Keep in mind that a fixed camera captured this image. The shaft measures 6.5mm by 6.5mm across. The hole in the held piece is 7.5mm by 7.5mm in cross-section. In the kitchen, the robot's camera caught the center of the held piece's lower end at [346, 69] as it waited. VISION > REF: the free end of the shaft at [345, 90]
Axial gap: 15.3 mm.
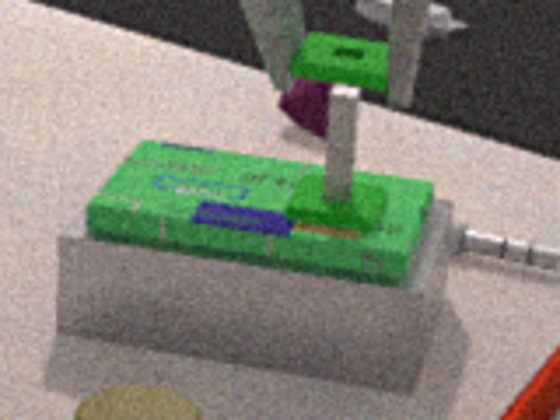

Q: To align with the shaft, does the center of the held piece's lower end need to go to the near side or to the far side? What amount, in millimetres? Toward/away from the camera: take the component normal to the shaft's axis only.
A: Unclear from this view: somewhere between 26.0 mm to the far side and 37.0 mm to the far side. A closer look or another angle would help.

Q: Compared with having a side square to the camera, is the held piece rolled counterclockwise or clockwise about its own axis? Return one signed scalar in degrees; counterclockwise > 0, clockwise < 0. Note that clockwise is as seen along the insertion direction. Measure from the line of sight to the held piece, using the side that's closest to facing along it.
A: -9

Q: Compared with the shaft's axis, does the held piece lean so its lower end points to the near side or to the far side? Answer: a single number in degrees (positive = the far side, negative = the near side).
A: 0
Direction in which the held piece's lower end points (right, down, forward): [-0.08, 0.95, 0.29]
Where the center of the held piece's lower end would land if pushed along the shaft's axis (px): [341, 128]
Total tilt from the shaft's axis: 2 deg
